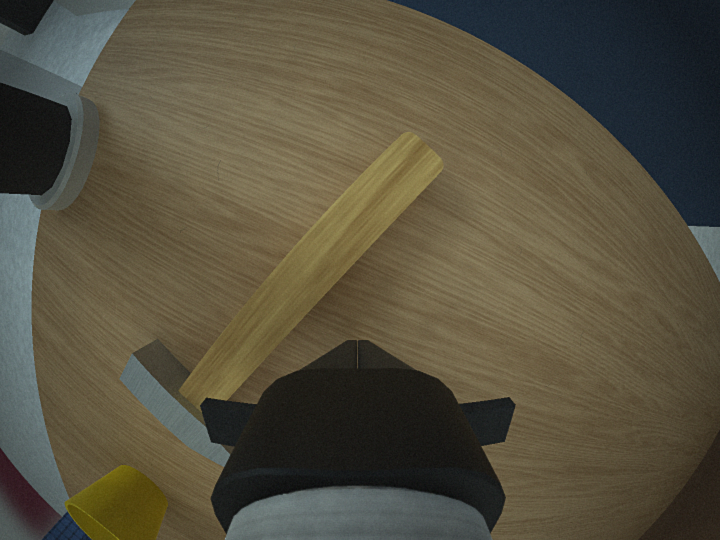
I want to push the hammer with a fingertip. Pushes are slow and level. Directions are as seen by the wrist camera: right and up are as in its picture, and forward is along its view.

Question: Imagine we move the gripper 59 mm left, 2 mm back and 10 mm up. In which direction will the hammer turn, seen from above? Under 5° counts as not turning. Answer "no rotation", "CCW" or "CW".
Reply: CCW
